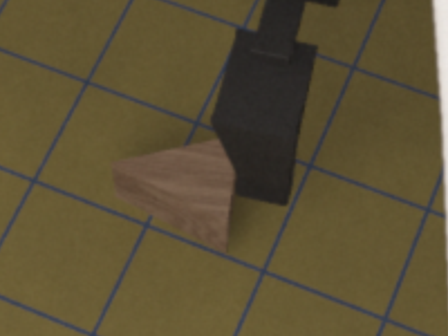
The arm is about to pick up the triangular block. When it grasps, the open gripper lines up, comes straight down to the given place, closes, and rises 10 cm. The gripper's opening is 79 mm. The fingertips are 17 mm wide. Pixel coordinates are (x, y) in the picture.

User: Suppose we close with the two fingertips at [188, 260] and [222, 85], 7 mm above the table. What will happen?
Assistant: It's held firmly, and lifts cleanly.
